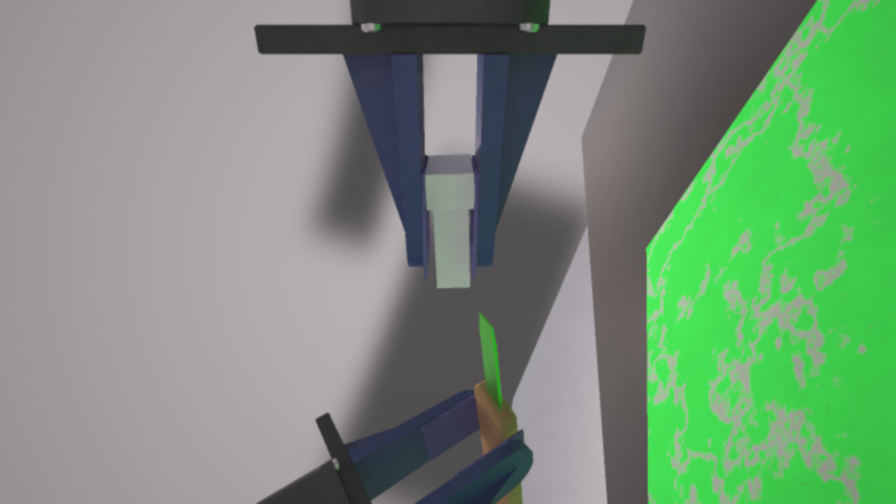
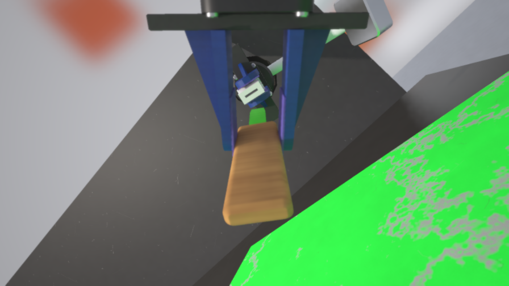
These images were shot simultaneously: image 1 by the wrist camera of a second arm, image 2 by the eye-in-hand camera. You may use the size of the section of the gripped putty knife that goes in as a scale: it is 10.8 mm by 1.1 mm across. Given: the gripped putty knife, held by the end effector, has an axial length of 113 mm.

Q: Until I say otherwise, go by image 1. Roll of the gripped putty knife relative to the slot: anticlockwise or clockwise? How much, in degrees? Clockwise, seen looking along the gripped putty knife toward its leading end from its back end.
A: 22.0 deg clockwise
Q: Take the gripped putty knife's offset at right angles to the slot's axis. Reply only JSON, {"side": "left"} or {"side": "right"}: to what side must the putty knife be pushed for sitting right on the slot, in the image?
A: {"side": "left"}
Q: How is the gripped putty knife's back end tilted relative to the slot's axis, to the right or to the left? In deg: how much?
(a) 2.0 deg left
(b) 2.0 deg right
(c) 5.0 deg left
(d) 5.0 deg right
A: d
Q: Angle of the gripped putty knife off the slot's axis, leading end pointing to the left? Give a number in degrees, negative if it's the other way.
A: 5.0
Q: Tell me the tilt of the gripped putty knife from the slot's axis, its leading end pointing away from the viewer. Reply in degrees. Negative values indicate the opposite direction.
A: -5.6
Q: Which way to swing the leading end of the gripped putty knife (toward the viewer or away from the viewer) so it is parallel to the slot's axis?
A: away
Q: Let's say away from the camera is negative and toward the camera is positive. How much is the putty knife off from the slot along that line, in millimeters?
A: -2 mm
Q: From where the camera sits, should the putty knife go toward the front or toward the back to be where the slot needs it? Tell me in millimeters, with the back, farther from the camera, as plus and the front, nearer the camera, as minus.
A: -2 mm
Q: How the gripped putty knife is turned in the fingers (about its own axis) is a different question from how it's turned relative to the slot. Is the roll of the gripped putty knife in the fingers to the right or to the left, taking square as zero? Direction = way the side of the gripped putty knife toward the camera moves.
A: left
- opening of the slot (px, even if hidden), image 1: (453, 272)
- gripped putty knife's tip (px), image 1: (485, 319)
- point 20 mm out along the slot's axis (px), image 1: (455, 325)
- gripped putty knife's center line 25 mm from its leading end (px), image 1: (491, 372)
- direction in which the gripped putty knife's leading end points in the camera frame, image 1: [-0.12, -0.86, -0.50]
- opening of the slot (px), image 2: (251, 93)
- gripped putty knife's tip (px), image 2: (257, 108)
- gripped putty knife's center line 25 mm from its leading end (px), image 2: (257, 120)
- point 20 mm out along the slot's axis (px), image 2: (251, 96)
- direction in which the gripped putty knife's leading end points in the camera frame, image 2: [0.01, -0.43, 0.90]
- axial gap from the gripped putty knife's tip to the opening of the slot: 19 mm
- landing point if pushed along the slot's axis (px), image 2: (256, 104)
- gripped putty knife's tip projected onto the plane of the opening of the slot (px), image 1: (485, 269)
